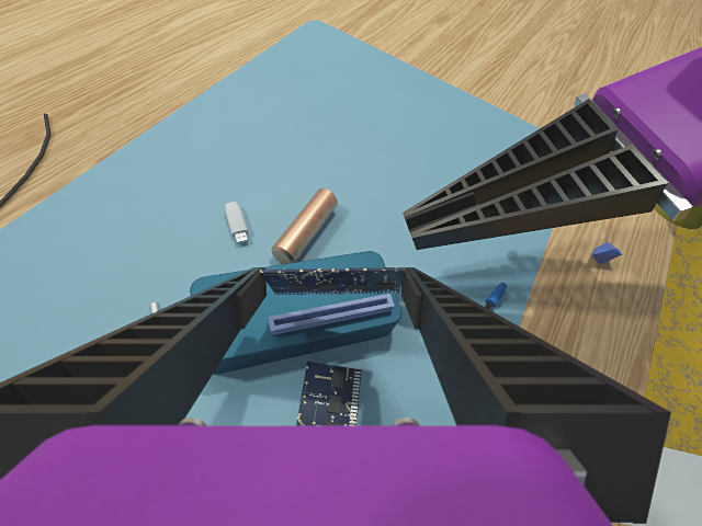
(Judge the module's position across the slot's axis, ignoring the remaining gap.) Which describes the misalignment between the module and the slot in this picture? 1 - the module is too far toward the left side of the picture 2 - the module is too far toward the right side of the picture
1
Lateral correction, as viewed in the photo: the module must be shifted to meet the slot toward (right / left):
Right
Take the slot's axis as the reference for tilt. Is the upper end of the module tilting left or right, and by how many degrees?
Left, 9 degrees
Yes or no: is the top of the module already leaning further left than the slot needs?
yes
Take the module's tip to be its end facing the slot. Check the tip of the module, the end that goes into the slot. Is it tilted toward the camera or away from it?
Away from it
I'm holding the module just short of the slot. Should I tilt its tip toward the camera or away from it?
Toward the camera.
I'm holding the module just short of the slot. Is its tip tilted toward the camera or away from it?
Away from the camera.
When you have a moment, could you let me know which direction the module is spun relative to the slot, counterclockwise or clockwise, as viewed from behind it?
Clockwise
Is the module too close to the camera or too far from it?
Too far
